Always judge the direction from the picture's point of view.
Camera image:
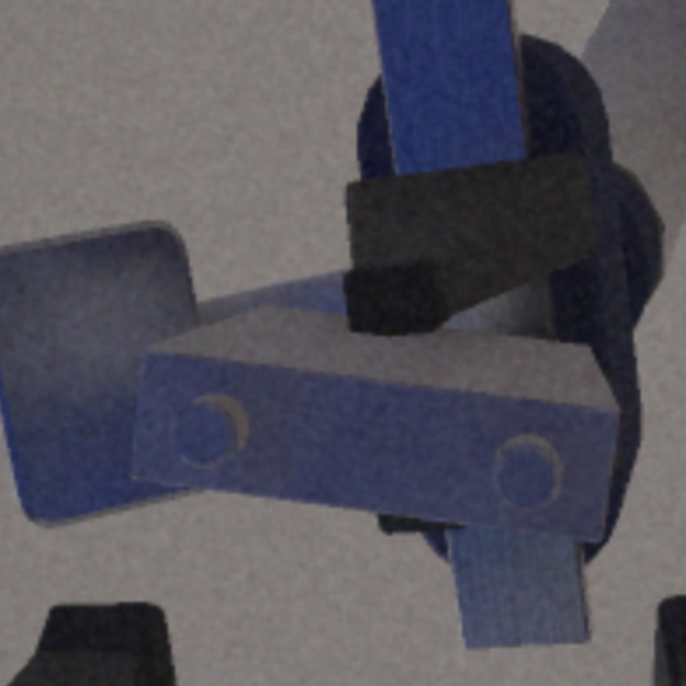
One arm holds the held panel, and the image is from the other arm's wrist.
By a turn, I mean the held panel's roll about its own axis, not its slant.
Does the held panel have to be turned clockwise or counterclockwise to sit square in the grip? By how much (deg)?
15 deg counterclockwise
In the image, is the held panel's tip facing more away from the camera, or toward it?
toward
